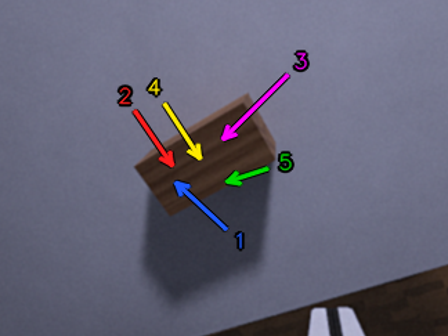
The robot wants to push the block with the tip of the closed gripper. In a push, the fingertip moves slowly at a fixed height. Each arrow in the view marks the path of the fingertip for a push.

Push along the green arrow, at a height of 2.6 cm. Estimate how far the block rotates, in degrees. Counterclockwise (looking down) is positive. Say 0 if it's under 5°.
0
